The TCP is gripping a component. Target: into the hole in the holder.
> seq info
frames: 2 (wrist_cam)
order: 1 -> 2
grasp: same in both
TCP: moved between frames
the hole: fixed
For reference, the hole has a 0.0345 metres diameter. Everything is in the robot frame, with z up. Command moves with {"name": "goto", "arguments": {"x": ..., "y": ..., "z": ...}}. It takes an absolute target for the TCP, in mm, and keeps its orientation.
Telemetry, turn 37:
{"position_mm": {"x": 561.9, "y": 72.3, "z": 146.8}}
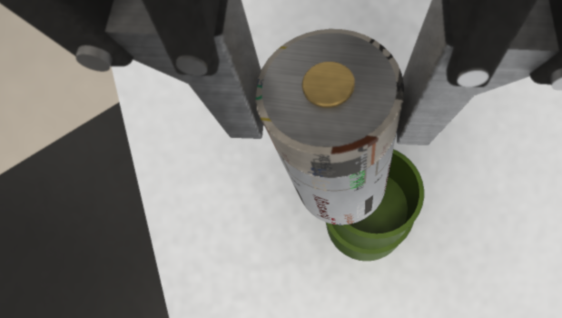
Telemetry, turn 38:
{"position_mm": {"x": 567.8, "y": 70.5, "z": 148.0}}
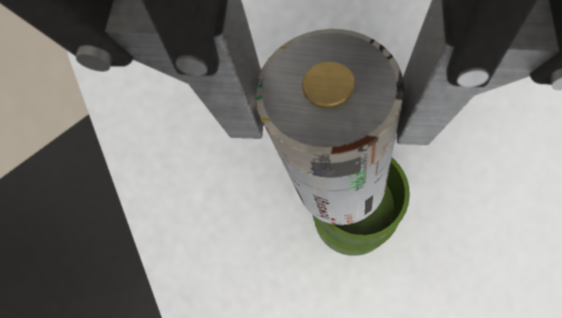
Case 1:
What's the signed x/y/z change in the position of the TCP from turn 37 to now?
{"x": 5.9, "y": -1.8, "z": 1.2}
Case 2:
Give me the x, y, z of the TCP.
{"x": 567.8, "y": 70.5, "z": 148.0}
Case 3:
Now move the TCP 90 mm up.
{"name": "goto", "arguments": {"x": 567.8, "y": 70.5, "z": 238.0}}
